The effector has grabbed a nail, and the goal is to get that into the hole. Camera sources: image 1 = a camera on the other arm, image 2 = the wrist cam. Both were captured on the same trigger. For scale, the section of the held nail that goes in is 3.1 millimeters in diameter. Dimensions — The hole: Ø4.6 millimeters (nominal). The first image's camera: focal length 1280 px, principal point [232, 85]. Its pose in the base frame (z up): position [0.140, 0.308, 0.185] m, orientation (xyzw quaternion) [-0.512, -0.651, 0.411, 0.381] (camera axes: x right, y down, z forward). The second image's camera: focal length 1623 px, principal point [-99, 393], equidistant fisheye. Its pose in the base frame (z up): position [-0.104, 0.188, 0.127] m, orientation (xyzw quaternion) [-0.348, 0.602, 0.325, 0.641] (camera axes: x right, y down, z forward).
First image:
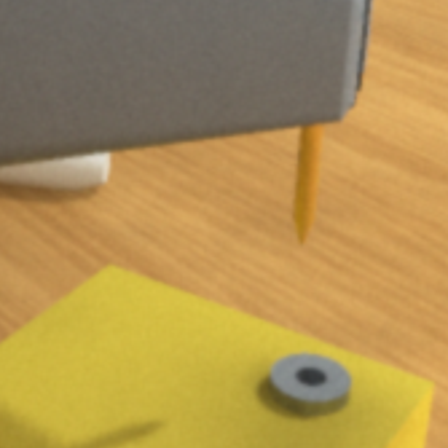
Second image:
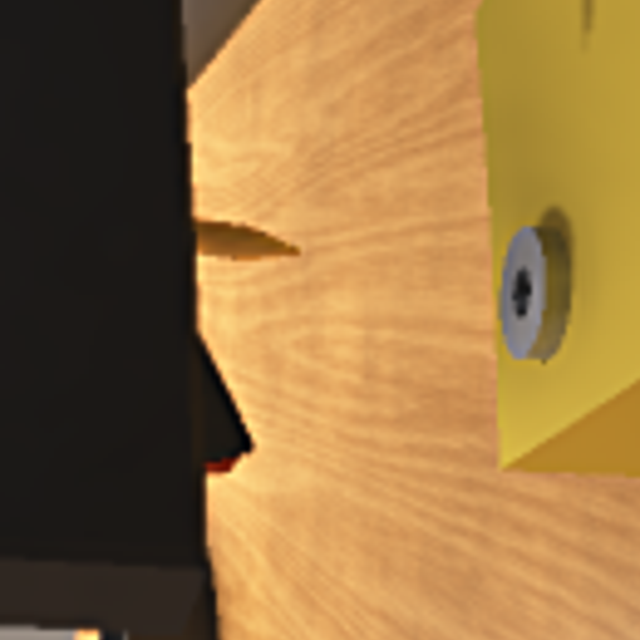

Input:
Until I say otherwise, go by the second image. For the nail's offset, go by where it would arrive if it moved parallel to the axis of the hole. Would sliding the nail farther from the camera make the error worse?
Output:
No
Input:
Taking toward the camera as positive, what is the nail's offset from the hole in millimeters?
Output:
3 mm
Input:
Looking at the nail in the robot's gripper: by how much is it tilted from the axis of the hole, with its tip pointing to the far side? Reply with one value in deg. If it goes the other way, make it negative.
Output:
-3
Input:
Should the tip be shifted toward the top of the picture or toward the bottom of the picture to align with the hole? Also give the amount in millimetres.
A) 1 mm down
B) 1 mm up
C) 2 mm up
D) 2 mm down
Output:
D
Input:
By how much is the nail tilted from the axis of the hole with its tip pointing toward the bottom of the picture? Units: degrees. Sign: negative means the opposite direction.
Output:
+5
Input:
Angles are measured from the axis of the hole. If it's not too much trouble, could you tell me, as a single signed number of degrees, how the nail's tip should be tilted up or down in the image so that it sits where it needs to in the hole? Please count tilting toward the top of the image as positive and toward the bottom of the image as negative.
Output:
+5°
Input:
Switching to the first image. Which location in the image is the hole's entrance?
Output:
[310, 376]
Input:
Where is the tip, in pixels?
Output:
[301, 244]
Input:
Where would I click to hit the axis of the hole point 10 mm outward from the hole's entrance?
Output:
[317, 317]
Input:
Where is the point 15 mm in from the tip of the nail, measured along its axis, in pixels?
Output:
[309, 152]
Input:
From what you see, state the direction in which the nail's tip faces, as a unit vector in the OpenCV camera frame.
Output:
[-0.05, 0.88, 0.46]
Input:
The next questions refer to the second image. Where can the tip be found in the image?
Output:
[300, 251]
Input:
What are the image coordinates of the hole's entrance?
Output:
[521, 292]
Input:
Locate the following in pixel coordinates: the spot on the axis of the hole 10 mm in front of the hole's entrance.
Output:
[416, 284]
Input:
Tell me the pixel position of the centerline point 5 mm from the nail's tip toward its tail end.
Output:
[243, 243]
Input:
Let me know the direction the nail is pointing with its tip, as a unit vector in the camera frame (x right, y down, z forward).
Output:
[0.99, 0.15, -0.08]
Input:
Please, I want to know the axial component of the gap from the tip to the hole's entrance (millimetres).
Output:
21 mm
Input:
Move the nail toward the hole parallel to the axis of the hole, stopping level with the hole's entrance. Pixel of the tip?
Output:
[533, 269]
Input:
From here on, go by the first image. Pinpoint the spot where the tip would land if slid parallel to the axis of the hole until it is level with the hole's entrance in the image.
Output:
[287, 372]
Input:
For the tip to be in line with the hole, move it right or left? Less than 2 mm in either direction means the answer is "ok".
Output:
right
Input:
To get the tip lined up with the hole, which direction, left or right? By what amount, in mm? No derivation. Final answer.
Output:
right, 3 mm
